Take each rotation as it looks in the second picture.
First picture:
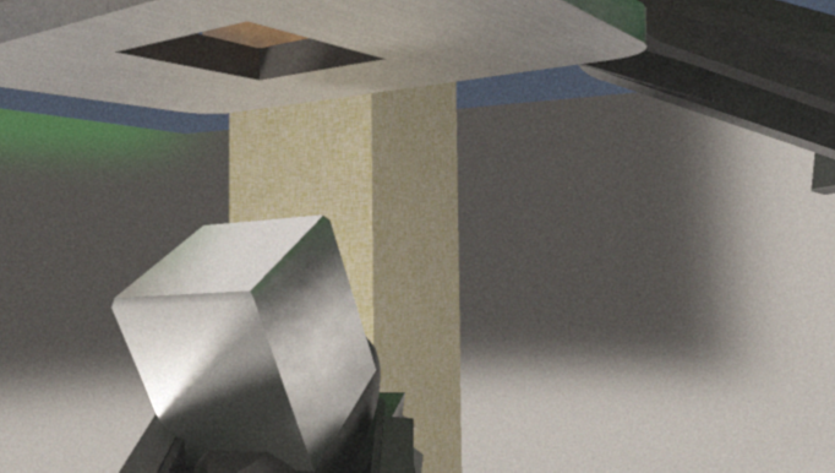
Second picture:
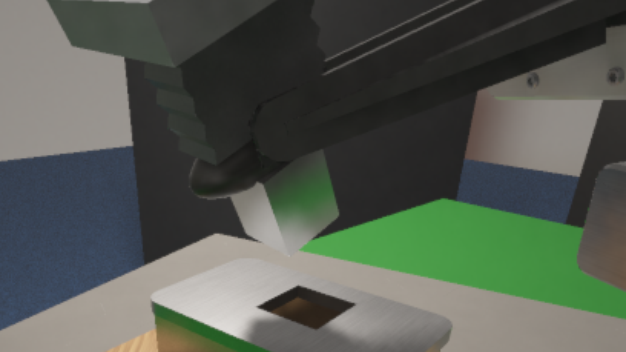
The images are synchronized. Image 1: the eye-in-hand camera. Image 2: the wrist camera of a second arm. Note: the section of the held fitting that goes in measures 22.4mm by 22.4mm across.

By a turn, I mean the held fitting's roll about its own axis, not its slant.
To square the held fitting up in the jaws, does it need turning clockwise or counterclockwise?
clockwise

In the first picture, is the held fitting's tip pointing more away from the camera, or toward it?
toward

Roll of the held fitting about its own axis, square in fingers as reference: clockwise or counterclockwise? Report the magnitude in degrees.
counterclockwise, 19 degrees
